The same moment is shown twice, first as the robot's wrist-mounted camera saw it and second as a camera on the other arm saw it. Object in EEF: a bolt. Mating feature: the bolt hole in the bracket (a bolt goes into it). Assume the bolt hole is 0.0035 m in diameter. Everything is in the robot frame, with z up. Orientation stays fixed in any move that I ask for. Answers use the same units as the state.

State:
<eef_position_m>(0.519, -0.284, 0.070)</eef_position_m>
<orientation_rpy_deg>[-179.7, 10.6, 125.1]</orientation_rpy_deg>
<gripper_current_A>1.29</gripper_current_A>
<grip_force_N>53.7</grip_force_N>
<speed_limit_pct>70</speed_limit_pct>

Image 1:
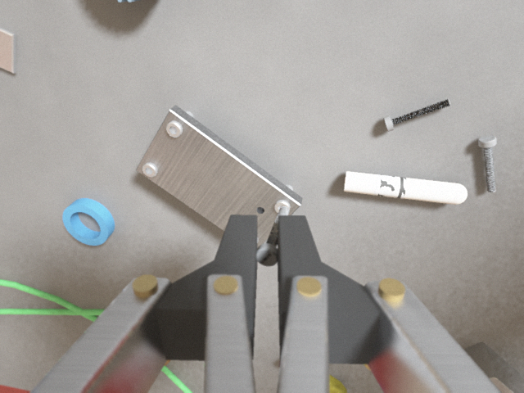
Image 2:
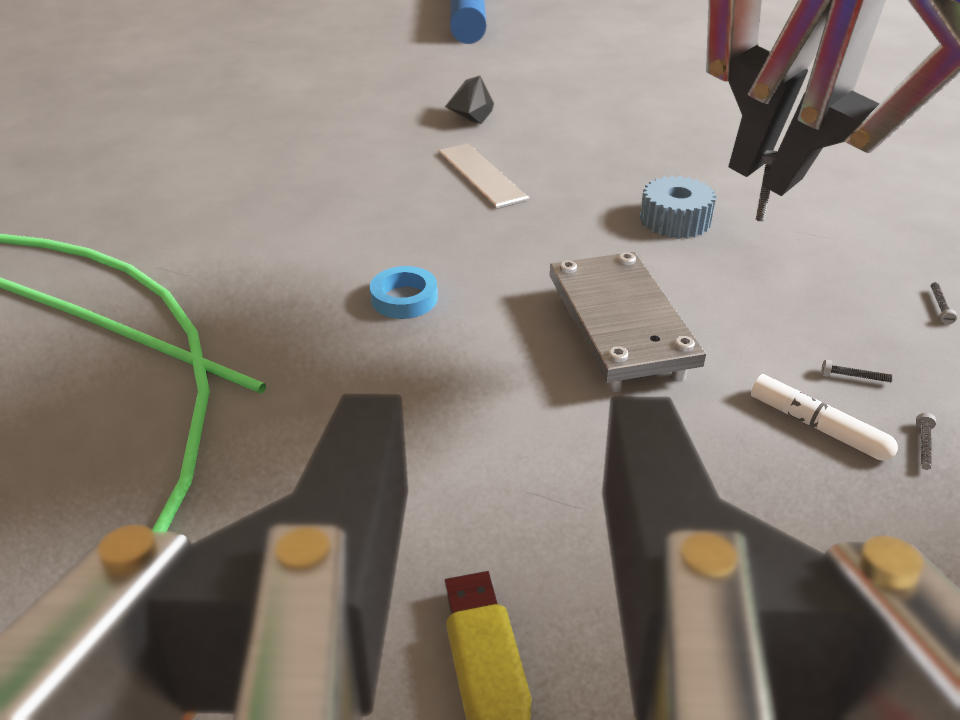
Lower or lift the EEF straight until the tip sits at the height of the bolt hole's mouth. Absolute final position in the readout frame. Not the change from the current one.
(0.519, -0.284, 0.030)

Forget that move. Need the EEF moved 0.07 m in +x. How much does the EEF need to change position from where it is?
(0.070, 0.000, 0.000)
